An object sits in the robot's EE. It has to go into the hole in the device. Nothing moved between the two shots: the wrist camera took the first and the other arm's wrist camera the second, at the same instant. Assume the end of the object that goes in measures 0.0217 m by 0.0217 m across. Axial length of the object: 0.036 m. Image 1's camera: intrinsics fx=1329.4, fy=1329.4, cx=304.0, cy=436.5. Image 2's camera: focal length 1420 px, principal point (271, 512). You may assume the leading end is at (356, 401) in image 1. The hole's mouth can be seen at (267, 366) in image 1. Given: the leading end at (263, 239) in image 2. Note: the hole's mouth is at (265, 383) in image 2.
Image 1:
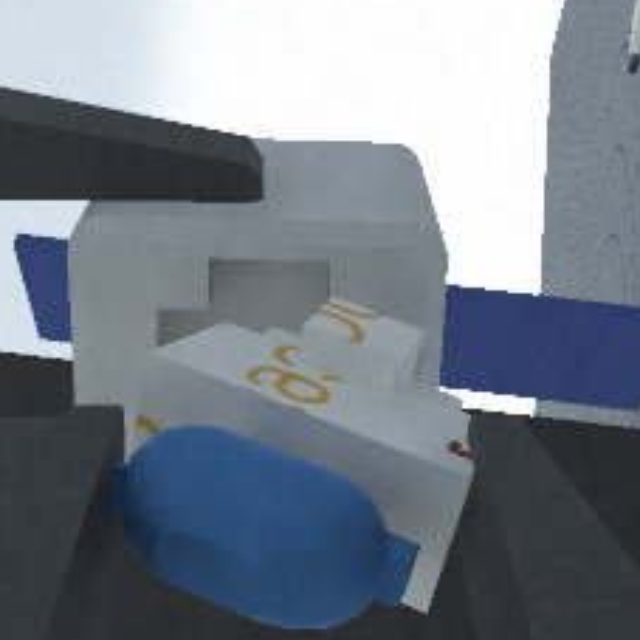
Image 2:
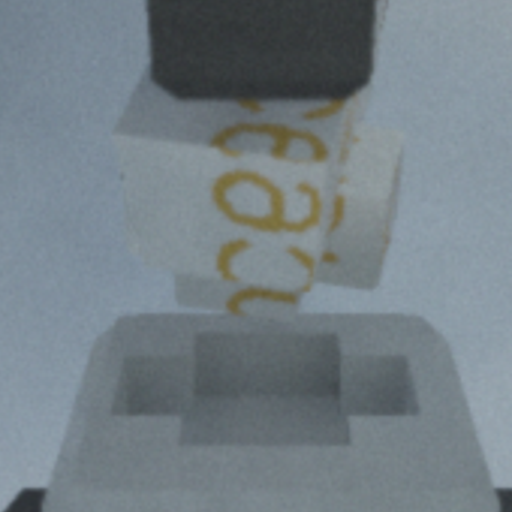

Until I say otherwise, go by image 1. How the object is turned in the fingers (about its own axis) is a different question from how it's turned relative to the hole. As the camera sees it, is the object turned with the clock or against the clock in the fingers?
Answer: with
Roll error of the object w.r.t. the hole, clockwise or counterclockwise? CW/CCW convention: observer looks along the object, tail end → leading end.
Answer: Clockwise
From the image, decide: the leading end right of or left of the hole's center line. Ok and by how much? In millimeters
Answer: 10 mm right
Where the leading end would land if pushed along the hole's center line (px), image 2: (263, 342)
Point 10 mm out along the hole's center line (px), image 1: (264, 402)
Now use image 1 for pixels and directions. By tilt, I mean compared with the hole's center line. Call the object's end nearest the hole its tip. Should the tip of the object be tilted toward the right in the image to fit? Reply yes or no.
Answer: no
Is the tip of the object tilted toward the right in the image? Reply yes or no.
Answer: yes
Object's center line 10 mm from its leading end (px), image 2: (265, 139)
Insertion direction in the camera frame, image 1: [0.01, -0.43, 0.90]
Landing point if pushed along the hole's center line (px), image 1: (354, 367)
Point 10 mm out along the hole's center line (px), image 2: (265, 267)
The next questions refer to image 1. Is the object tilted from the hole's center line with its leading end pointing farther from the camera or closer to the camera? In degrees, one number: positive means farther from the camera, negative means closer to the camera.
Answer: -1
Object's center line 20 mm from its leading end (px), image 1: (286, 485)
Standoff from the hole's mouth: 10 mm
